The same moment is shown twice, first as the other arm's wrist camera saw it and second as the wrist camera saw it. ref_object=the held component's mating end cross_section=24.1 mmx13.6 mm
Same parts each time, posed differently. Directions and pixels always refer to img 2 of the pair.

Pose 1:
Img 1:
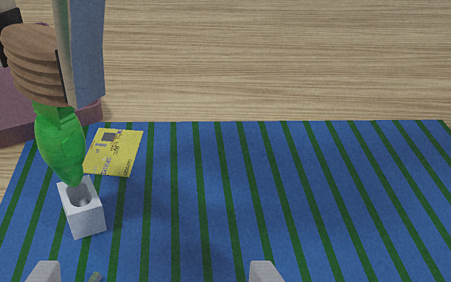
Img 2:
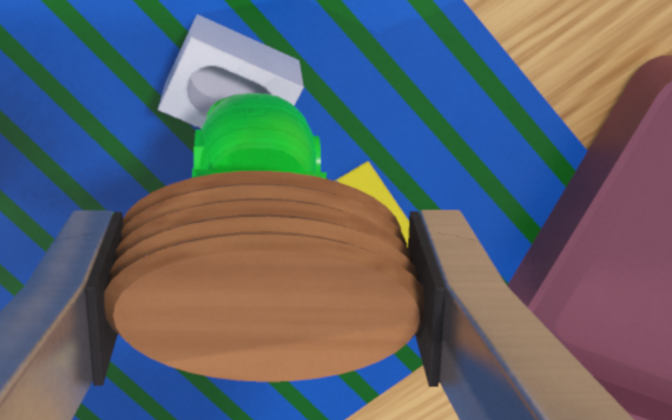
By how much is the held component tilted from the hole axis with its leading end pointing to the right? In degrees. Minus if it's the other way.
-2
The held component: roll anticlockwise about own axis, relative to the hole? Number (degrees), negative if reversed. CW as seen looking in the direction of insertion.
+23
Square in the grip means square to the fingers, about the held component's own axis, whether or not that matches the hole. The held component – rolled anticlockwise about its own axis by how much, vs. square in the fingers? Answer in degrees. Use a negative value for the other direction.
-3
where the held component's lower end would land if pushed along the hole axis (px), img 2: (252,99)

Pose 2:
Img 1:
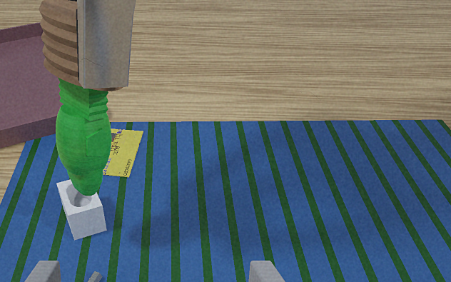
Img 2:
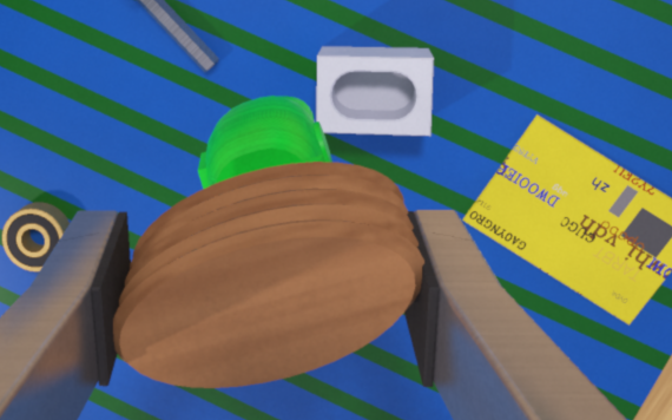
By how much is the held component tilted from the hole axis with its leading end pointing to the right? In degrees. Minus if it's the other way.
-7
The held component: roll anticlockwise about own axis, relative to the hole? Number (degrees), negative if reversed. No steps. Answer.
+18
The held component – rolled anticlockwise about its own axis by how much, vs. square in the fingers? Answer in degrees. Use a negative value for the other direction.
+18
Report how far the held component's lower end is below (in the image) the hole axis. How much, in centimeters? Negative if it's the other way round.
+0.12
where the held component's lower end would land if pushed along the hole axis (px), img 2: (279,97)
